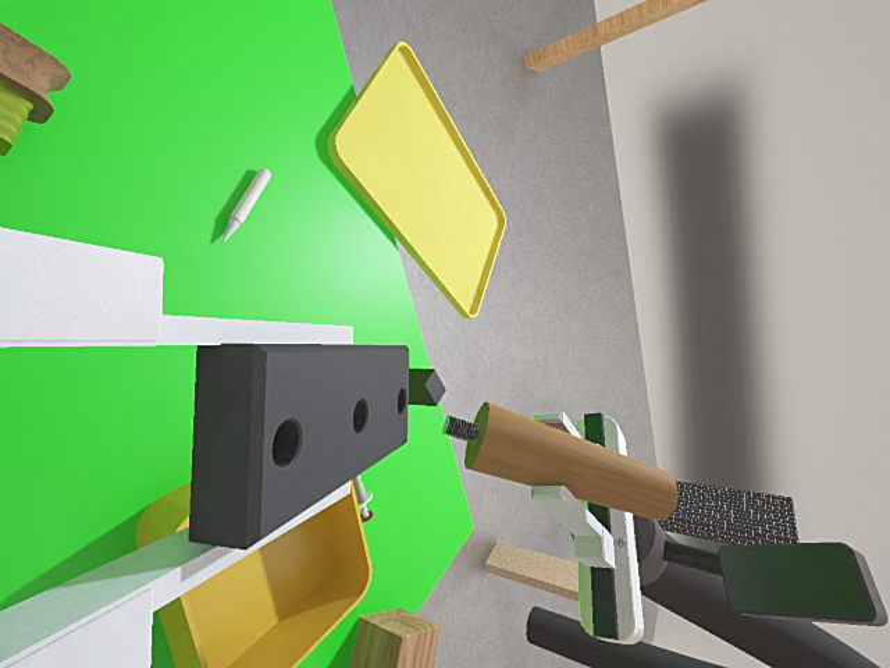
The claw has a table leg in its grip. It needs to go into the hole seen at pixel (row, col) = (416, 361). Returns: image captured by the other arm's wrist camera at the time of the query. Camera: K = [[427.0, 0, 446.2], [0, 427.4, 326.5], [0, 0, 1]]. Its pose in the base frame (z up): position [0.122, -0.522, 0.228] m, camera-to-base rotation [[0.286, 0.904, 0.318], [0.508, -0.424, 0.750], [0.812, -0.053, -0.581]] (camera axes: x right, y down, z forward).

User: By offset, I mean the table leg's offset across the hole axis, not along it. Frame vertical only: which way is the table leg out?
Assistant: Toward the bottom
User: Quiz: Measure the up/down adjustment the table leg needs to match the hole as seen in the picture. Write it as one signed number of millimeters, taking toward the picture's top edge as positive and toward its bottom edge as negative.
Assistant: +1 mm
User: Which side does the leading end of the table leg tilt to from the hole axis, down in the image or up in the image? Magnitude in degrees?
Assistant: Up, 14°
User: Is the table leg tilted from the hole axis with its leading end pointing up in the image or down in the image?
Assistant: Up
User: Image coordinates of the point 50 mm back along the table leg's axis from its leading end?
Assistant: [542, 456]
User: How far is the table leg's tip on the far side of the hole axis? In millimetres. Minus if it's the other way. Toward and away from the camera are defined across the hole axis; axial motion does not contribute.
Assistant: 65
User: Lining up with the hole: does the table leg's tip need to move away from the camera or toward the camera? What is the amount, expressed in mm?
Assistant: Toward, 65 mm
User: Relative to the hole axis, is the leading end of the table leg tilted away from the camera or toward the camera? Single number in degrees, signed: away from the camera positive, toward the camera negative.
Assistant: -22
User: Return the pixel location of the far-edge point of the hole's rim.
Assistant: [367, 417]
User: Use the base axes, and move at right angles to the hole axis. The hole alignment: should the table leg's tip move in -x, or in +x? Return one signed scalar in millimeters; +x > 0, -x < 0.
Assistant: -38
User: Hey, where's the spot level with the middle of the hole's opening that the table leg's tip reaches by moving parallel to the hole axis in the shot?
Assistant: [417, 422]
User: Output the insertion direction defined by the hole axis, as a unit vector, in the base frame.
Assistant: [-0.21, -0.31, -0.93]
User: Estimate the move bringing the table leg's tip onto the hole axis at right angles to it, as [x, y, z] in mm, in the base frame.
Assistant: [-38.0, -47.1, 24.5]
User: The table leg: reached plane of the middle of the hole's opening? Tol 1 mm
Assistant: No
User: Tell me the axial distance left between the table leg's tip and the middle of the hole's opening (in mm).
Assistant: 14 mm
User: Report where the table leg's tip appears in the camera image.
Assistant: [445, 424]
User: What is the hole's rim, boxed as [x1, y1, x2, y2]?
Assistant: [353, 400, 367, 433]
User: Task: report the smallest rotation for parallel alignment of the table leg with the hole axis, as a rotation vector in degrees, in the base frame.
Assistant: [9, -24, 6]
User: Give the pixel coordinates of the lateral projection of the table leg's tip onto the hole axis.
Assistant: [399, 419]
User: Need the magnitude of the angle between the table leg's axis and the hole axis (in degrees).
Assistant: 26°
